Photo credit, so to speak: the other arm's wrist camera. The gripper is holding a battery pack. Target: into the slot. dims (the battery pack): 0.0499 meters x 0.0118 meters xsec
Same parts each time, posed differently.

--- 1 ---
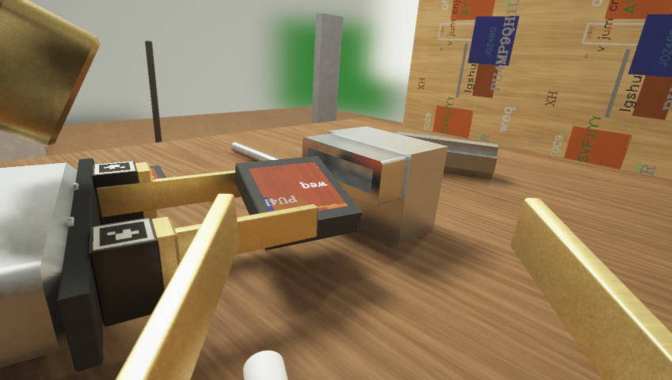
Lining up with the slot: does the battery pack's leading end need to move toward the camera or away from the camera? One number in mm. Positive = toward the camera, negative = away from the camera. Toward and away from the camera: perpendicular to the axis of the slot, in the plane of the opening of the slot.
-11.0

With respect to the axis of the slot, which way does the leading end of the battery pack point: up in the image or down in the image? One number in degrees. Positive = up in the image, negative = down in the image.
-5.6

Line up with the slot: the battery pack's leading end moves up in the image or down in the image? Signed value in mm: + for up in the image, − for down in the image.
11.1

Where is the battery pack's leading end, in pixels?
(336, 190)

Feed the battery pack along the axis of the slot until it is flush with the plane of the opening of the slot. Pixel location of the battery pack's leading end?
(355, 185)

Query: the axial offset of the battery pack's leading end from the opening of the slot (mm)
13.7 mm

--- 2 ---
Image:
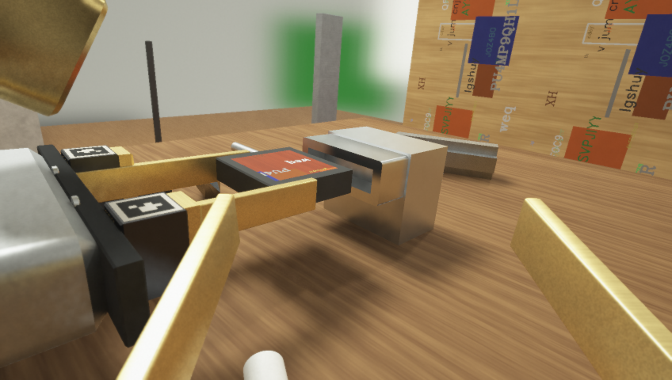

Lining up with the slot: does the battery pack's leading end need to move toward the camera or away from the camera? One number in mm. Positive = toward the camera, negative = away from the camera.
-1.3

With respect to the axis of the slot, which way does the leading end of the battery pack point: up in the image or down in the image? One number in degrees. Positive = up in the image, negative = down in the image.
0.0

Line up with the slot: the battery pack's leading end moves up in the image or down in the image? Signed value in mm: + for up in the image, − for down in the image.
-2.6

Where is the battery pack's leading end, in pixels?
(318, 167)

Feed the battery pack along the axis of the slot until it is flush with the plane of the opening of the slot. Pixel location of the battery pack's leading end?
(337, 164)

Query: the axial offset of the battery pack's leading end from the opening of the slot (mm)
13.8 mm

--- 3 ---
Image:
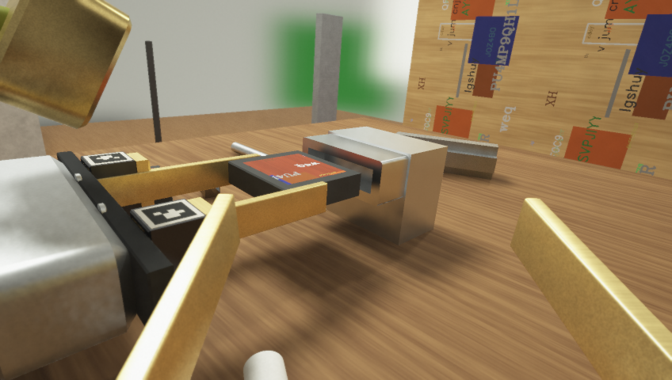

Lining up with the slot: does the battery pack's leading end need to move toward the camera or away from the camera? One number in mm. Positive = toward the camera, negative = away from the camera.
0.0

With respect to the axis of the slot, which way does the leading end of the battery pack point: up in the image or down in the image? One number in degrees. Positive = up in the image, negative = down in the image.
0.0

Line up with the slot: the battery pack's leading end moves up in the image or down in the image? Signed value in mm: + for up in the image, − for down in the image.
0.0

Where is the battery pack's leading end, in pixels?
(327, 171)

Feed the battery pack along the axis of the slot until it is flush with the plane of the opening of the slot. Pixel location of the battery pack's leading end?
(337, 169)

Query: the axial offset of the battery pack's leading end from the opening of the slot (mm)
7.3 mm

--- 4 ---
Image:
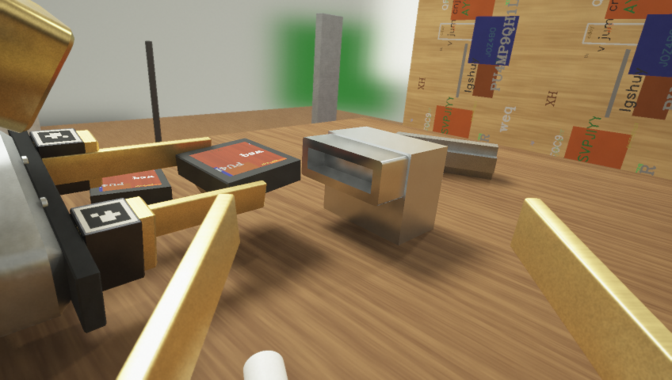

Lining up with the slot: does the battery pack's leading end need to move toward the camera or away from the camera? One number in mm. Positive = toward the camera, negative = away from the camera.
31.4

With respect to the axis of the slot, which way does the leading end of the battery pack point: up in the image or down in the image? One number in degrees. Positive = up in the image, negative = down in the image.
6.2

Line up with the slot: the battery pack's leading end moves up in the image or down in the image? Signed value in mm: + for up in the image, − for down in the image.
-13.1

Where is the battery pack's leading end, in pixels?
(272, 157)

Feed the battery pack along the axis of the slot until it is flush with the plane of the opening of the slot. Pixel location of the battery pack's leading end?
(299, 153)

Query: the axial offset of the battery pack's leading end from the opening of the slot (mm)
19.7 mm
